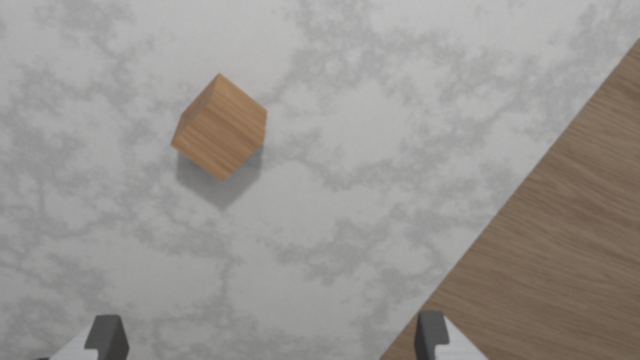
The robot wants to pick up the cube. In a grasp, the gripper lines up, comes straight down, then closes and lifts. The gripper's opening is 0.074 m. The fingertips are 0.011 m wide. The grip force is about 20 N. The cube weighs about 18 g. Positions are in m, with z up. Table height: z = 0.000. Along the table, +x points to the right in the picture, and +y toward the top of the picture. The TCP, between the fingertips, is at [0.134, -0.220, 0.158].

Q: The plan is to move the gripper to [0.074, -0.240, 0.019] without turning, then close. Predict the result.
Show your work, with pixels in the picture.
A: Open fingertips: [83, 129] and [239, 128]
Their height above the table: 0.019 m
Way in: a finger hits the cube at [237, 128].
Answer: A finger hits the cube on the way in.

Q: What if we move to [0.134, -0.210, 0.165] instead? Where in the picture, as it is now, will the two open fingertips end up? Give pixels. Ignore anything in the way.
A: [110, 326] and [424, 322]

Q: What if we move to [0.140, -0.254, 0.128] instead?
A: [185, 326] and [406, 323]

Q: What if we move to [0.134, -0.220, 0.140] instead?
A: [143, 280] and [405, 277]

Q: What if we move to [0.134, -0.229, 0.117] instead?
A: [165, 248] and [392, 246]

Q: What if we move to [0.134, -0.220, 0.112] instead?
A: [163, 217] and [392, 215]
